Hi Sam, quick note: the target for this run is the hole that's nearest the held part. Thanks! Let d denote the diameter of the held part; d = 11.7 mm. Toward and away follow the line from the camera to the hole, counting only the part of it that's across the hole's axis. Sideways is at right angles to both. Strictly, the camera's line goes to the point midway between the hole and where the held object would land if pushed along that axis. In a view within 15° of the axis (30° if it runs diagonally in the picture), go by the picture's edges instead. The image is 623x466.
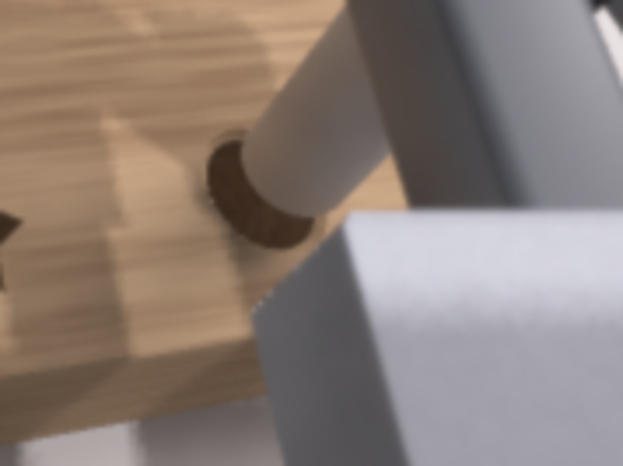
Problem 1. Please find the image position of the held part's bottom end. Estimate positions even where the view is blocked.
[296, 164]
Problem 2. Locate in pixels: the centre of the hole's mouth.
[264, 189]
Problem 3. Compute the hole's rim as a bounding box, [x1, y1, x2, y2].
[210, 135, 318, 246]
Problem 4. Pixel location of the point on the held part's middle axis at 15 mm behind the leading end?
[345, 107]
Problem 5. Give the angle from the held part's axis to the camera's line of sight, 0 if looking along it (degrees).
31°
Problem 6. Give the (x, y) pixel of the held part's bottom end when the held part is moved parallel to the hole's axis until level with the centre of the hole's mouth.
[264, 190]
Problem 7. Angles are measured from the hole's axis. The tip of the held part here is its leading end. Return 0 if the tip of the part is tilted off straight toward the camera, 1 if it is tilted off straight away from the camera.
1
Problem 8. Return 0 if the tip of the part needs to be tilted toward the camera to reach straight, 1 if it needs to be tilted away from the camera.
0
